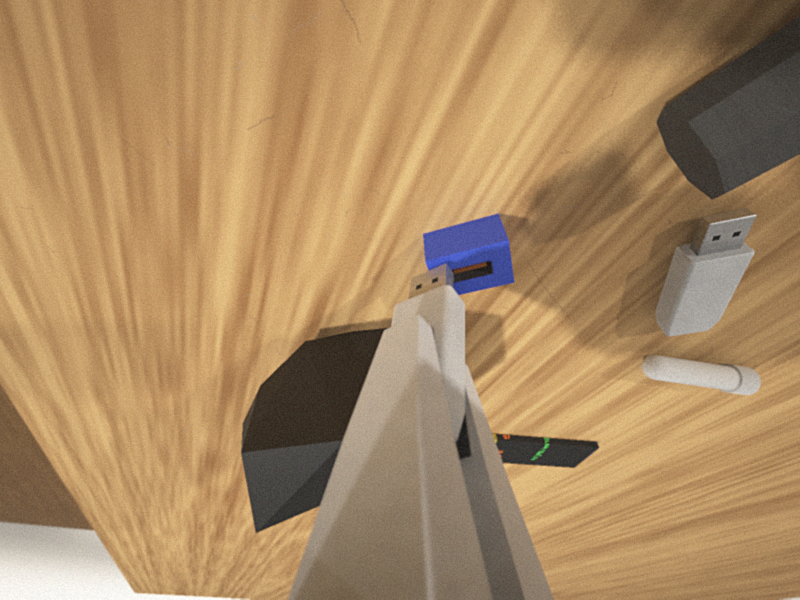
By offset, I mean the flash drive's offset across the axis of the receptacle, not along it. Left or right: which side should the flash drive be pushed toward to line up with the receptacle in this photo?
right
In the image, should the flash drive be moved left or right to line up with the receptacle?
Right
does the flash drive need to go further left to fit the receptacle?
no
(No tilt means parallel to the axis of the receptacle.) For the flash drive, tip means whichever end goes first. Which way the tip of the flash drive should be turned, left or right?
It should be turned to the left.
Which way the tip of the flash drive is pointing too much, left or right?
It points too much to the right.
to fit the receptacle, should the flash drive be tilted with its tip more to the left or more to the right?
left
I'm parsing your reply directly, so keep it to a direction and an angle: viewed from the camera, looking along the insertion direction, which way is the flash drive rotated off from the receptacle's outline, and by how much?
counterclockwise 17°
